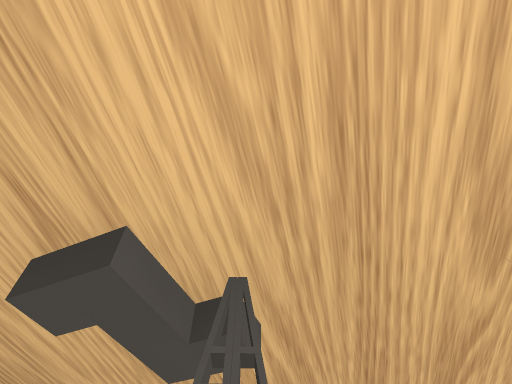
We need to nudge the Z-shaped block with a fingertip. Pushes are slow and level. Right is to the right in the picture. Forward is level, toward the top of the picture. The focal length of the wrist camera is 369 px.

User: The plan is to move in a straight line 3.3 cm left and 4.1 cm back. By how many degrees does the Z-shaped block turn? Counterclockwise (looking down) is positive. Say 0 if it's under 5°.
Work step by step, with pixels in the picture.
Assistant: The push goes from (238, 280) to (162, 343).
In the picture, it goes mostly left.
The center of mass is at (149, 313). Projected to the push's height, it's at (148, 320).
The push's line passes below the center of mass.
Pushing left, below the center of mass, turns it clockwise.
Answer: -25

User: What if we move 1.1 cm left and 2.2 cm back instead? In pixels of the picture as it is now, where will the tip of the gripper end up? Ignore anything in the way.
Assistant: (210, 317)

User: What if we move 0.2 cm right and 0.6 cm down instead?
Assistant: (244, 267)
